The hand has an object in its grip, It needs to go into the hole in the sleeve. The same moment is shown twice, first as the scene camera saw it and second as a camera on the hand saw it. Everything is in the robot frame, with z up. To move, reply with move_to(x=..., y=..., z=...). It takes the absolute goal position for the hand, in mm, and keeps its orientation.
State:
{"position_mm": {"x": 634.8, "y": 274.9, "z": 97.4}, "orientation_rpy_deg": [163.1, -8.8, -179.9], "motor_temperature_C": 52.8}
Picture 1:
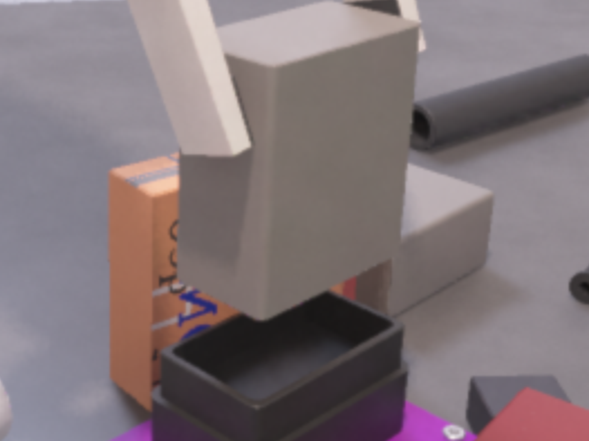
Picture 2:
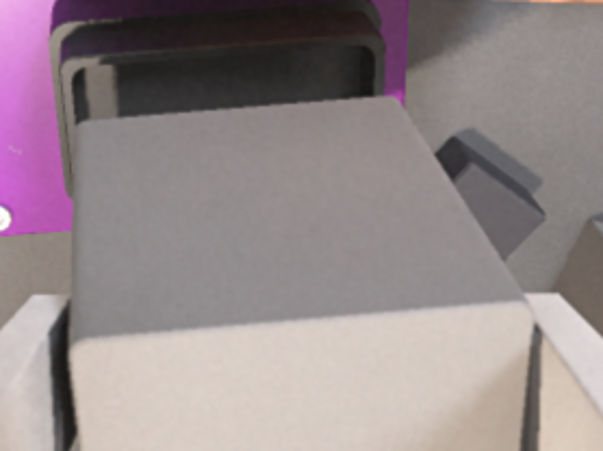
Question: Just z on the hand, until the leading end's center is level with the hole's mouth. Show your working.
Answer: Now at {"x": 634.8, "y": 274.9, "z": 97.4}
Move by {"x": 0.0, "y": 0.0, "z": -19.4}
x: 634.8 + 0.0 = 634.8
y: 274.9 + 0.0 = 274.9
z: 97.4 - 19.4 = 78.0
Answer: move_to(x=634.8, y=274.9, z=78.0)
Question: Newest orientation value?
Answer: [163.1, -8.8, -179.9]
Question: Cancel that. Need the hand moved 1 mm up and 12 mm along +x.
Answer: move_to(x=646.8, y=274.9, z=98.4)
